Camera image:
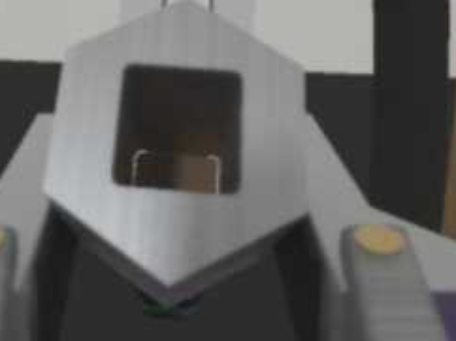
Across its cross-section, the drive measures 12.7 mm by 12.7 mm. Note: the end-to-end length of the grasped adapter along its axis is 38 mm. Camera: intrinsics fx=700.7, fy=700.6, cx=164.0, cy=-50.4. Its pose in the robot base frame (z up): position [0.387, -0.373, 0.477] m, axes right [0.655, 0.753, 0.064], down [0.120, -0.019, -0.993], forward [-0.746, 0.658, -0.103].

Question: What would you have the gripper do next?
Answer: It's lined up and straight, so slide it straight on.

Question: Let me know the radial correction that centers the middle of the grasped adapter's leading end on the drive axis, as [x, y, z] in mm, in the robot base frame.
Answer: [-0.1, 0.0, 0.0]

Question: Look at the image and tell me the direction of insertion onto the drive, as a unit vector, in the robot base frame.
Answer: [-0.59, 0.56, -0.59]
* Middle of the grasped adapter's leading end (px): x=174, y=197
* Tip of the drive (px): x=174, y=197
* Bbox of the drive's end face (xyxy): [128, 151, 217, 245]
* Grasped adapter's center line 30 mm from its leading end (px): x=177, y=145
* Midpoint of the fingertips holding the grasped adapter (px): x=174, y=160
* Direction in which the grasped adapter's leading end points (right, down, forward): [0.00, 0.50, 0.87]

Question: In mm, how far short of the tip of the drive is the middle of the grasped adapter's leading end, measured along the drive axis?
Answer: Can't tell exactly when looking along the axis: probably 0 to 7 mm. A side view would settle it.
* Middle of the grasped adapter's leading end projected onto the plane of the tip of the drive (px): x=174, y=197
